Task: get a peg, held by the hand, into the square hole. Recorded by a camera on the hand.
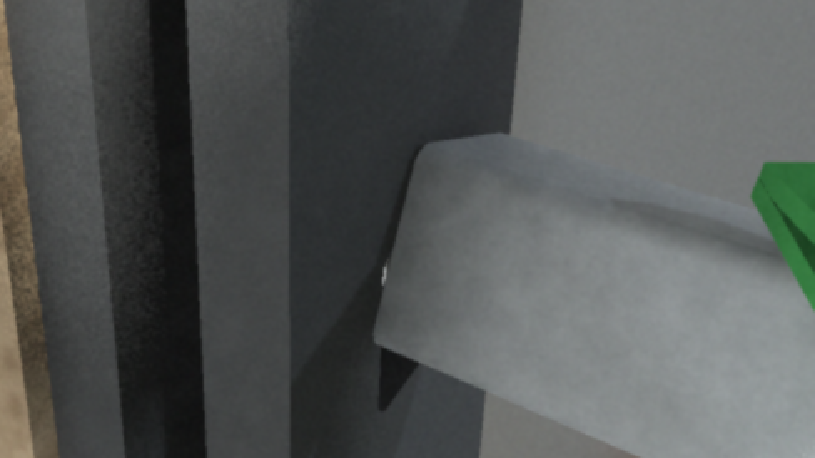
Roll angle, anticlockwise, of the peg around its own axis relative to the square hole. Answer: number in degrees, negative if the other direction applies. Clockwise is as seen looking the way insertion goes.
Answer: -24
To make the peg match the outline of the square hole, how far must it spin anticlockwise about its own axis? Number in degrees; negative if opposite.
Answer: 24
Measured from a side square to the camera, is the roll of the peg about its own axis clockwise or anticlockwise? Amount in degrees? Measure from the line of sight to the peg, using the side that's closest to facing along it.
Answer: Anticlockwise, 15 degrees
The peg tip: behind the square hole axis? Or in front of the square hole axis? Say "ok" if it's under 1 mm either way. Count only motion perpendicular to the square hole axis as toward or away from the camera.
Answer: In front
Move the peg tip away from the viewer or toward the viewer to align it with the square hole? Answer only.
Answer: Away
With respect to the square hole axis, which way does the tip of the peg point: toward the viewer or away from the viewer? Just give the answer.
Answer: Away
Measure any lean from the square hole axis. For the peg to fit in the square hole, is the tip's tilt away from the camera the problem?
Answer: Yes
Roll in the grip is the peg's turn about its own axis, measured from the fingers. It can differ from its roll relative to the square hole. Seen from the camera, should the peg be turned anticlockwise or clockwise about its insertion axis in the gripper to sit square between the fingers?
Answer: Anticlockwise
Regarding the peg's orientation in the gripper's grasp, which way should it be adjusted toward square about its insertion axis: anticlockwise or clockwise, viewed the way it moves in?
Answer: Anticlockwise
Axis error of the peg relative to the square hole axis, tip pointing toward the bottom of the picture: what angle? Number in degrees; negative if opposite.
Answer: -3
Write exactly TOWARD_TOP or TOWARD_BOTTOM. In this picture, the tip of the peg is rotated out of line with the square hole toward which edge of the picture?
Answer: TOWARD_TOP
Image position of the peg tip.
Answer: [441, 235]
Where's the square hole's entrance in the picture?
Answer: [425, 285]
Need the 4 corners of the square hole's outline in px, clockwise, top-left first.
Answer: [471, 153], [459, 309], [377, 421], [384, 258]
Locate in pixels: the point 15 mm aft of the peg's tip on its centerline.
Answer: [637, 306]
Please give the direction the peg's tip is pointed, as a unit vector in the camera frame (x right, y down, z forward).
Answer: [-0.74, -0.27, 0.62]
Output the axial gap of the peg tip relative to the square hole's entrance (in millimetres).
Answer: 1.1 mm
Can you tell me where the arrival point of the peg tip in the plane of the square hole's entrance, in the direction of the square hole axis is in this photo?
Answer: [428, 231]
